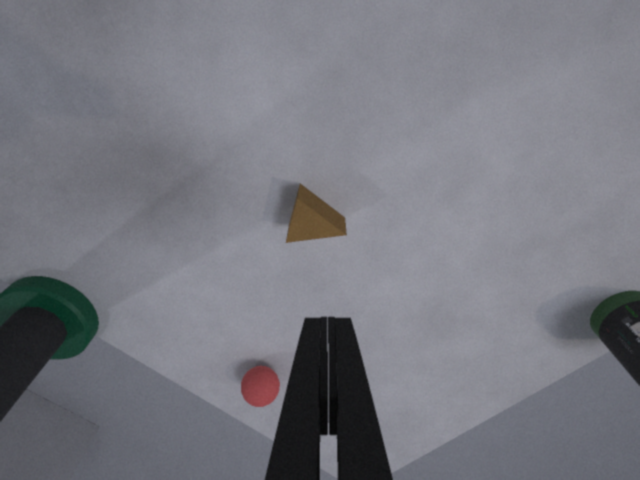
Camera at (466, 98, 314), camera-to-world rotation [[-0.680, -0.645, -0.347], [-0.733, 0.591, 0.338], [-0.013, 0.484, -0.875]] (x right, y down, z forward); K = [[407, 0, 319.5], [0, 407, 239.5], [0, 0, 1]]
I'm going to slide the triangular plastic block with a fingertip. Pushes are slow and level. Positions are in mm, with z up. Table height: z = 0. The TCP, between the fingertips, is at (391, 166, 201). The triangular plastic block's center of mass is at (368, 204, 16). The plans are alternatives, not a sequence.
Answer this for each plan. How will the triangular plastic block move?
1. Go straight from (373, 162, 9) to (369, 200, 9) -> It slides along with almost no turn.
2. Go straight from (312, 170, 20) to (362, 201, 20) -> It slides along with almost no turn.
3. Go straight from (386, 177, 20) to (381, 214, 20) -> It slides, and turns counterclockwise by about 60° (seen from above).
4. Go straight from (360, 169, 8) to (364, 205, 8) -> It slides, and turns clockwise by about 50° (seen from above).
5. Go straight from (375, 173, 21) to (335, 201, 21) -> It slides, and turns clockwise by about 35° (seen from above).
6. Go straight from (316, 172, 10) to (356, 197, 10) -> It slides along with almost no turn.
